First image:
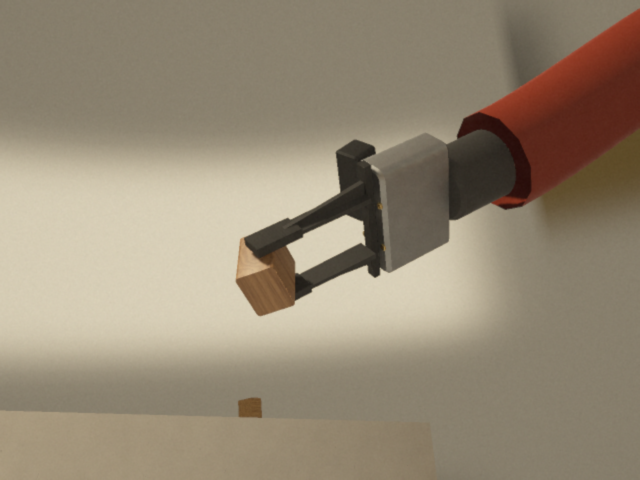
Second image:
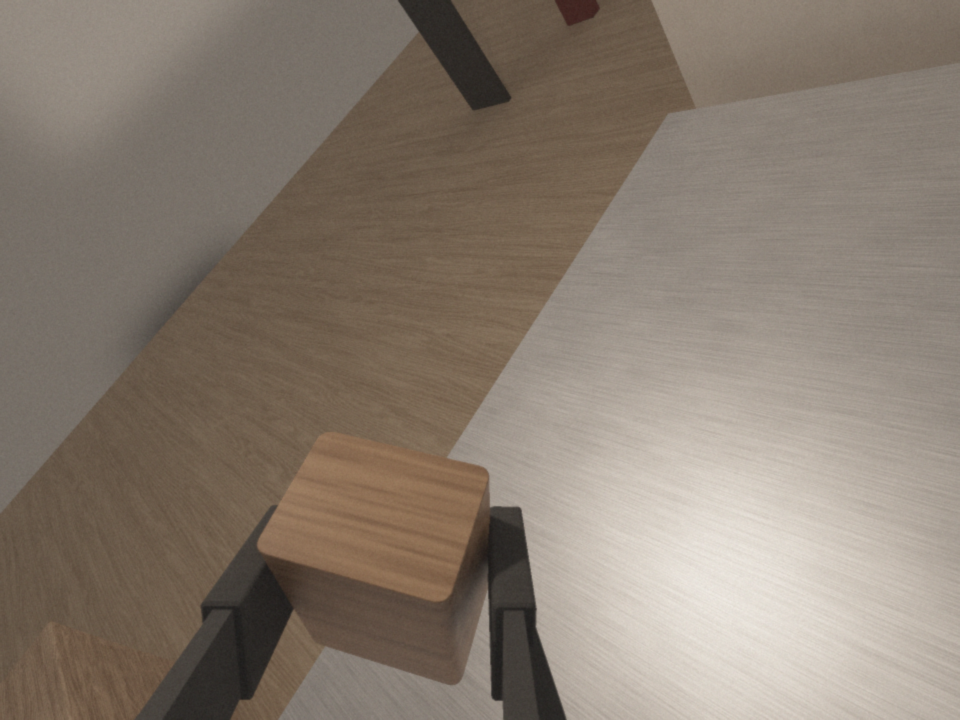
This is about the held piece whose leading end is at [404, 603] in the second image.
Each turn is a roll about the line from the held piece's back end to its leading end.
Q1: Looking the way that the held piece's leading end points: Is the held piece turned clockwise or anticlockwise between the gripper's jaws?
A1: clockwise
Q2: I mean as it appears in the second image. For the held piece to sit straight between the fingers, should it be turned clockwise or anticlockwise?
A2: anticlockwise
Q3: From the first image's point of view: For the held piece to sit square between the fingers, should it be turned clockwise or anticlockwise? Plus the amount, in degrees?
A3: clockwise, 16°
